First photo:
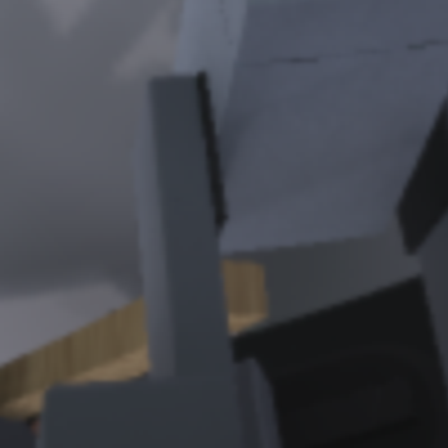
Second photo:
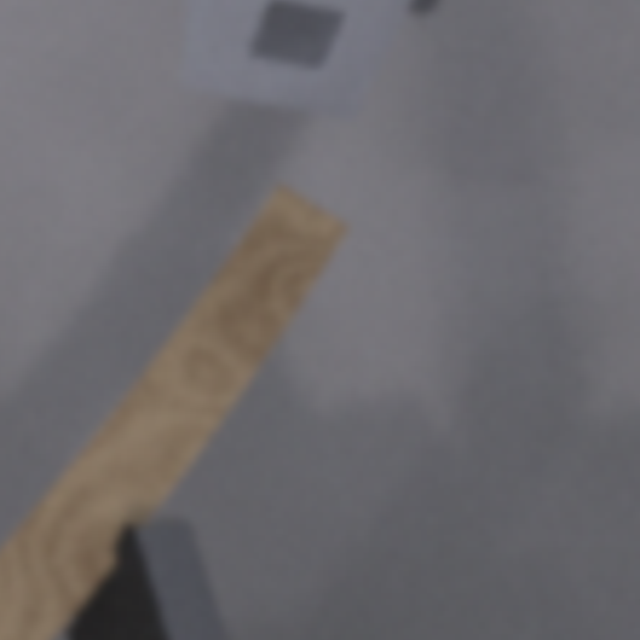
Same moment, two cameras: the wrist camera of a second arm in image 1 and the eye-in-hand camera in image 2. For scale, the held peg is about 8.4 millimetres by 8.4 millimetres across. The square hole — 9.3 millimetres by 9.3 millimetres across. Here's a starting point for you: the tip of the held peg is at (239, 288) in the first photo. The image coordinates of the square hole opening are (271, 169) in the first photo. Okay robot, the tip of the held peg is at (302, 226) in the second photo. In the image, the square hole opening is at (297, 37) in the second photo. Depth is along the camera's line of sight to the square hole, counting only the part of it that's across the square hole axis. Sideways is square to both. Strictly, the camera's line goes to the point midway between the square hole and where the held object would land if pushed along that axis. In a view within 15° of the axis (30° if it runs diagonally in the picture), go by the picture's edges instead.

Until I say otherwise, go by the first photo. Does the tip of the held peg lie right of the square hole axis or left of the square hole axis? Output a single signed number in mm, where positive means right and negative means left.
+0.9
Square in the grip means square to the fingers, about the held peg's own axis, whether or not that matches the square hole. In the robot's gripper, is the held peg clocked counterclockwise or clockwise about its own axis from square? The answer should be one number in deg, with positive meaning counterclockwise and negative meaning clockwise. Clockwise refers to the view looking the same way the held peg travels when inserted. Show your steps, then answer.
Across its tip, its midline runs from (237, 261) to (241, 315)
Square in the fingers, that would run from (233, 261) to (246, 315)
So it's rolled about 10° counterclockwise
Answer: +10
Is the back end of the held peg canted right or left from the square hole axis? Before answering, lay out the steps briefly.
Tip at (239, 288)
50 mm back along its center line: (64, 370)
If it were straight, that would be at (193, 409)
The difference has a component of 132.9 px left
At about 5.94 px/mm, that's 132.9 / 5.94 = 22.4 mm
Its back end leans asin(22.4 / 50) = 27° that way, so its tip points right
Answer: left
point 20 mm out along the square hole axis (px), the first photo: (246, 247)
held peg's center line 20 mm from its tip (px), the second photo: (198, 377)
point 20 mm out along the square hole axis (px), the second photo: (296, 170)
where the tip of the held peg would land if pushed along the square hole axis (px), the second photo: (304, 26)
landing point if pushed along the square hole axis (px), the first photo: (275, 181)
